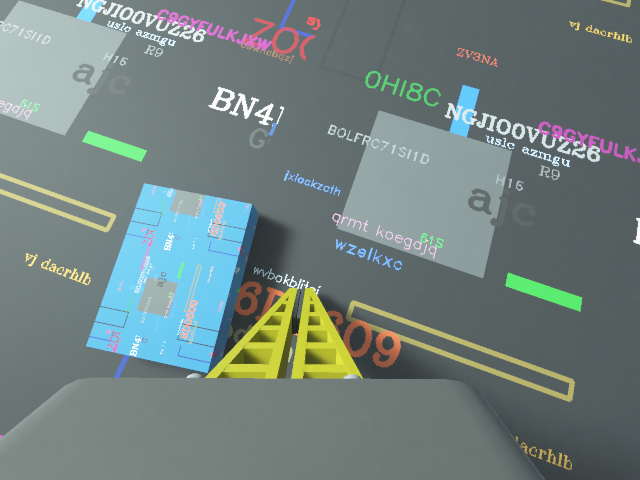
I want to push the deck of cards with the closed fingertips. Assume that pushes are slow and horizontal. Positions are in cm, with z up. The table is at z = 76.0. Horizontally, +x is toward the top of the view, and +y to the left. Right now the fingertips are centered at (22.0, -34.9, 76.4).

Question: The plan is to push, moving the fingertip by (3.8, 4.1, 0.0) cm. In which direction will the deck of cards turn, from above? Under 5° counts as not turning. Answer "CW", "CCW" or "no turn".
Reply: CCW

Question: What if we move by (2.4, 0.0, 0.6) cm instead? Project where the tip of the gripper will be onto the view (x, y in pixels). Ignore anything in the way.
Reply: (301, 248)

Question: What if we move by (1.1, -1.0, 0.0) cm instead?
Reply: (320, 275)
